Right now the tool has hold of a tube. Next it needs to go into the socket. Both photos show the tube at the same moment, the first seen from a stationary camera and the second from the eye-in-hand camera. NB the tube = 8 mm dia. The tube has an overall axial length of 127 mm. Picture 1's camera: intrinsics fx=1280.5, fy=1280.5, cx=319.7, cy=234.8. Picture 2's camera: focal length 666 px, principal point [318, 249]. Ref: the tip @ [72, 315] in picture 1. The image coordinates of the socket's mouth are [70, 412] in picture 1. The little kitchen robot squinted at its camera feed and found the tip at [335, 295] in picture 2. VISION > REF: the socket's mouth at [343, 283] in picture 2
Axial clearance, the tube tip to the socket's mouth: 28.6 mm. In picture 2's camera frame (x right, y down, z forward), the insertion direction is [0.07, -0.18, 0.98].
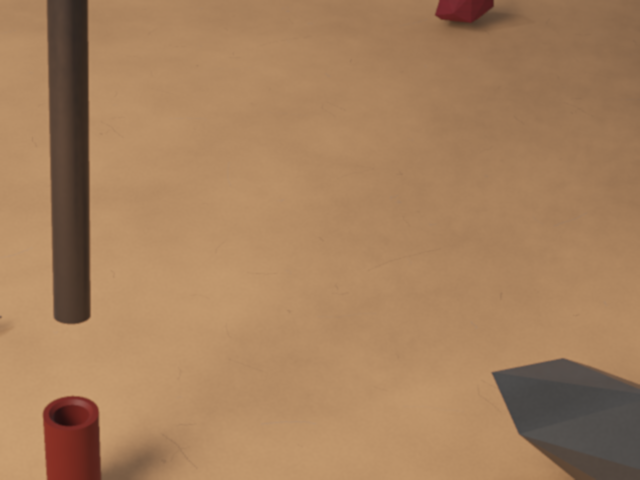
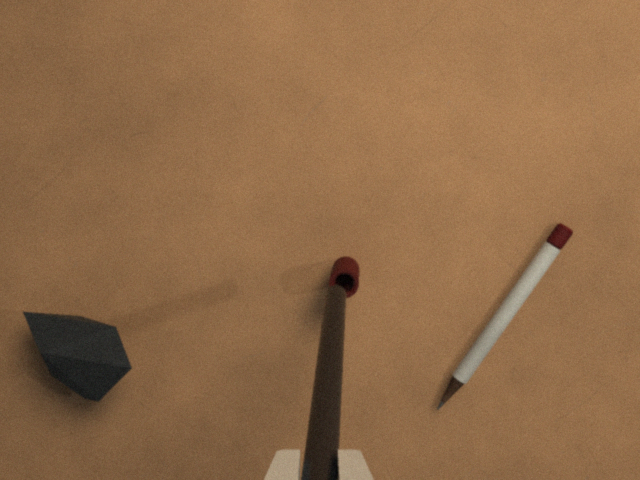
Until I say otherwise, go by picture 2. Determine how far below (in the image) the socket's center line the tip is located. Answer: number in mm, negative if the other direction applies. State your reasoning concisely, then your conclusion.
Tip at [335, 295], socket at [343, 283]
Gap along the axis ≈ 28.6 mm
Pushed straight in, it lands at [338, 278]
Its miss has a component of 5.5 px toward the top of the picture
Scale that way ≈ 2.29 px/mm
Offset = 5.5 / 2.29 = 2.4 mm
Final answer: -2.4
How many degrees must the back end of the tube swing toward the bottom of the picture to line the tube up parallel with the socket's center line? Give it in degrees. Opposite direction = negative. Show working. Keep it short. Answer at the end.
Tip at [335, 295]
50 mm back along its center line: [330, 352]
If it were straight, that would be at [328, 335]
The difference has a component of 16.6 px toward the bottom of the picture
At about 3.08 px/mm, that's 16.6 / 3.08 = 5.4 mm
Its back end leans asin(5.4 / 50) = 6° that way, so its tip points toward the top of the picture
Final answer: -6
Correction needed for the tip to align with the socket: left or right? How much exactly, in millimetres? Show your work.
Tip at [335, 295], socket at [343, 283]
Gap along the axis ≈ 28.6 mm
Pushed straight in, it lands at [338, 278]
Its miss has a component of 5.2 px left
Scale that way ≈ 2.35 px/mm
Offset = 5.2 / 2.35 = 2.2 mm
Final answer: right, 2.2 mm
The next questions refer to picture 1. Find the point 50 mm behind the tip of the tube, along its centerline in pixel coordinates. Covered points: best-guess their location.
[68, 94]
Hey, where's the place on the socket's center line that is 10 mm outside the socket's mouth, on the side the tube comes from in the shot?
[69, 377]
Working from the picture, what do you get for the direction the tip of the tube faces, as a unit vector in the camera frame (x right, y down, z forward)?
[-0.06, 0.91, 0.40]
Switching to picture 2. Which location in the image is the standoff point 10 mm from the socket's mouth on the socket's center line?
[343, 289]
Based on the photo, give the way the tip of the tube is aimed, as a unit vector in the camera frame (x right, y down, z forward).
[0.06, -0.29, 0.96]
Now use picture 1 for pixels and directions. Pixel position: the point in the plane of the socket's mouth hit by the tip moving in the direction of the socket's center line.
[76, 420]
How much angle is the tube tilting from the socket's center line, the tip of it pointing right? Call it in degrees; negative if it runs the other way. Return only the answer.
-1
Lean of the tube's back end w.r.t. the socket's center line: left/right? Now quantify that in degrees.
right, 1 degree
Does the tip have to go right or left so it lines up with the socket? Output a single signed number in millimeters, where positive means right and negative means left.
-1.2
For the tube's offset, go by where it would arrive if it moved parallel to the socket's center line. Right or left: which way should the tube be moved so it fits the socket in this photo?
left
